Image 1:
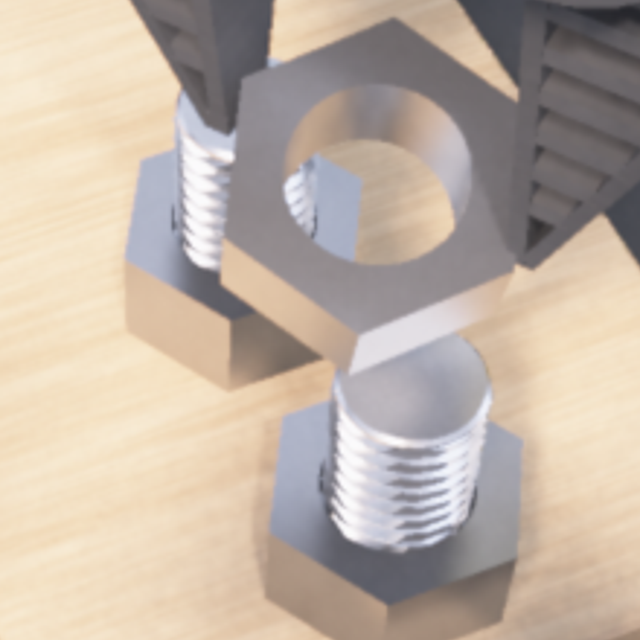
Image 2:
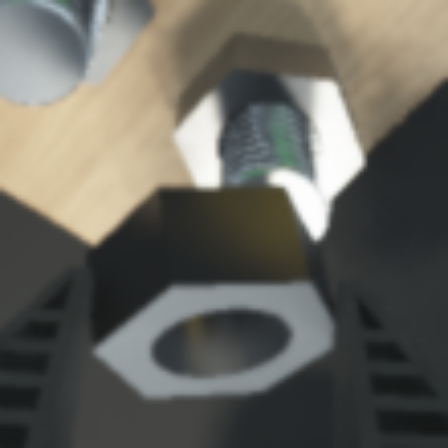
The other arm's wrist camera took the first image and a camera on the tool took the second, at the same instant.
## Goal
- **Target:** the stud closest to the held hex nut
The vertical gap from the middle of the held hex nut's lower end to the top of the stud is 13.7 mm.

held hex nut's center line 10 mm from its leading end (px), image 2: [217, 318]
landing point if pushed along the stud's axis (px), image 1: [355, 314]

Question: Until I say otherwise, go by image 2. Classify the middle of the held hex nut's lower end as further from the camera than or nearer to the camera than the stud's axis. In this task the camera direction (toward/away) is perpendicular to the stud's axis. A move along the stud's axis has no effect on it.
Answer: nearer

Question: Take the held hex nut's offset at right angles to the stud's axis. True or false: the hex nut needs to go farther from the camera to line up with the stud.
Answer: True
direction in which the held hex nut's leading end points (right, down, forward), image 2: [-0.09, -0.88, 0.46]
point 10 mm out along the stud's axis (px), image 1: [422, 316]
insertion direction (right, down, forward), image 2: [0.11, -0.69, 0.71]
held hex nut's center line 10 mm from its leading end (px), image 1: [374, 188]
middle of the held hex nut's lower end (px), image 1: [365, 224]

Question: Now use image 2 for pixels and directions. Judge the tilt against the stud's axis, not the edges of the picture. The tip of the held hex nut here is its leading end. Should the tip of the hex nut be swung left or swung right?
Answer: It should be swung right.

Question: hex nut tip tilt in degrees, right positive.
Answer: -10
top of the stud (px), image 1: [413, 380]
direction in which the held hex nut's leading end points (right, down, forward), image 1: [0.00, 0.17, 0.99]
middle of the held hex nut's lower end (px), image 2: [205, 248]

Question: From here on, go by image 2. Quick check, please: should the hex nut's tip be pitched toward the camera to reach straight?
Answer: No
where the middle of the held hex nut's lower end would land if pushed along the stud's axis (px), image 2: [209, 187]
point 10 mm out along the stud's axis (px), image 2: [273, 261]
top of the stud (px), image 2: [271, 217]
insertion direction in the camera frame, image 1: [0.00, 0.52, 0.85]

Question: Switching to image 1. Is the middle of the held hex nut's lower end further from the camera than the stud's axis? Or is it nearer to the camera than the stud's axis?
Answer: further

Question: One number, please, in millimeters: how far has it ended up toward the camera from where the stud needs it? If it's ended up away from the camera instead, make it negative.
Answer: -7.2 mm
